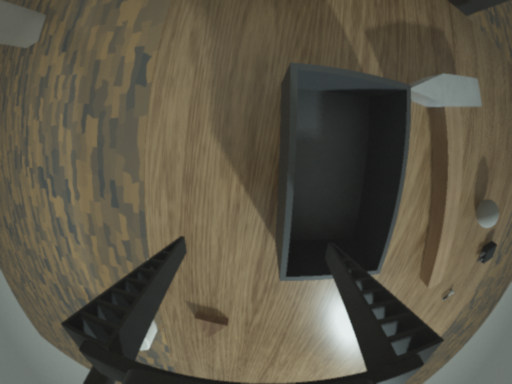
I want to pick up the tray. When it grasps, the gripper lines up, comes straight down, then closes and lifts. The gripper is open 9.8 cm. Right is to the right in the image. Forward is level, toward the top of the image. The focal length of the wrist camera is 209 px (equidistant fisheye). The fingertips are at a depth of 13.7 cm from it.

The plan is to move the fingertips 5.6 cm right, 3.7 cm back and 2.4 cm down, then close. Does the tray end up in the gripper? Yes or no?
No

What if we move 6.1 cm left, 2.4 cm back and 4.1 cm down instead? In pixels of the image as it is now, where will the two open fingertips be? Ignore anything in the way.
(146, 239) and (243, 249)

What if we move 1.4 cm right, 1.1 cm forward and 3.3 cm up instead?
(187, 260) and (367, 263)

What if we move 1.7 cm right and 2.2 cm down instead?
(215, 231) and (338, 234)

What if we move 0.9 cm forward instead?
(184, 233) and (329, 239)

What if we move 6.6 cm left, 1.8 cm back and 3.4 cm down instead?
(137, 237) and (237, 247)

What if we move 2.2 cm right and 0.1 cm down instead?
(215, 245) and (353, 247)
